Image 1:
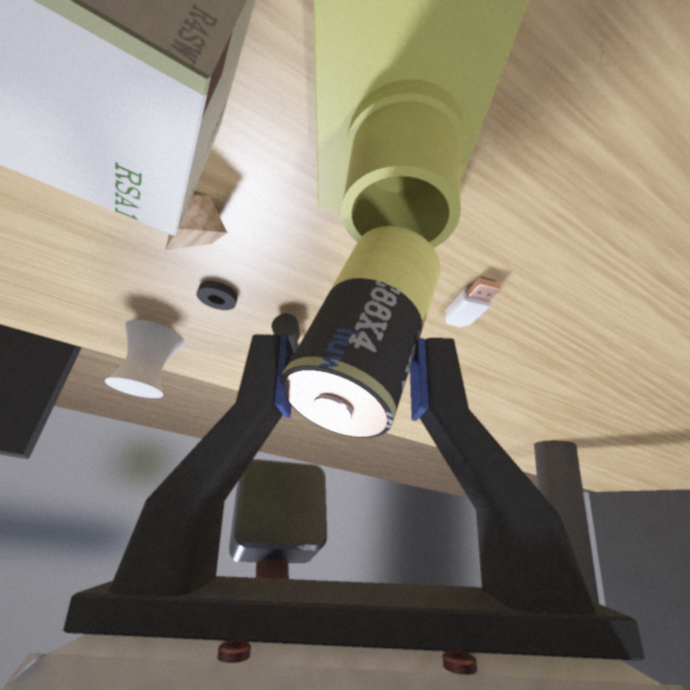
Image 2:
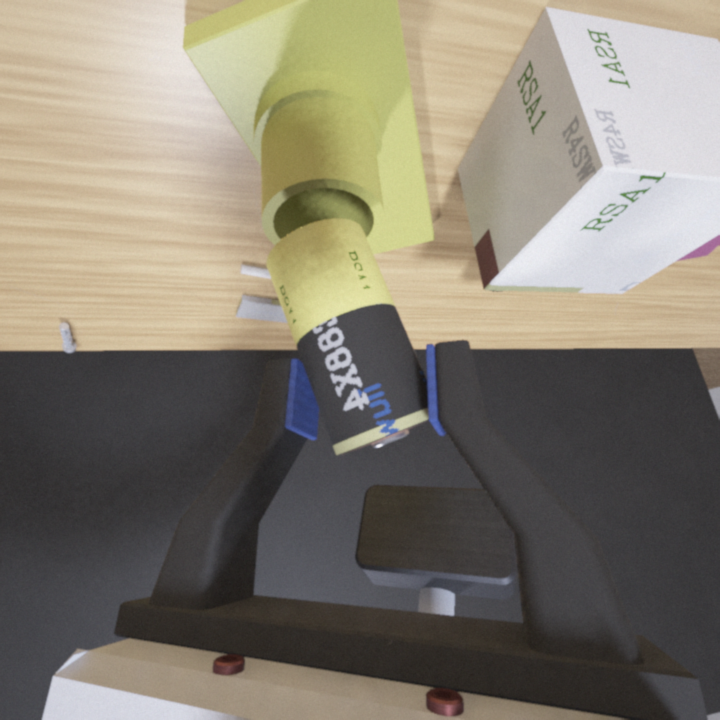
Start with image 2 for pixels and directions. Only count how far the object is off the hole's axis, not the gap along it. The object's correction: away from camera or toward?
Away from the camera.
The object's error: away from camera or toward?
Toward the camera.
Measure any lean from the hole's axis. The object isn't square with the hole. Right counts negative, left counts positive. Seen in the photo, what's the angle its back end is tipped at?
-17°
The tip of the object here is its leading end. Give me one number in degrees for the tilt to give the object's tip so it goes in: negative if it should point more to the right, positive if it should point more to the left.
-17°
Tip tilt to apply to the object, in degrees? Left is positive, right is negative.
-17°
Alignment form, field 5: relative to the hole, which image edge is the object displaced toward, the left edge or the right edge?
Left edge
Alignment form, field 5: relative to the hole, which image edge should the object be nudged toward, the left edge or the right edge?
Right edge
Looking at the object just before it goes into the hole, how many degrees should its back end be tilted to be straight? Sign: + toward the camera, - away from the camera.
+6°
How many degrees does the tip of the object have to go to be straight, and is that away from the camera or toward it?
6°, away from the camera
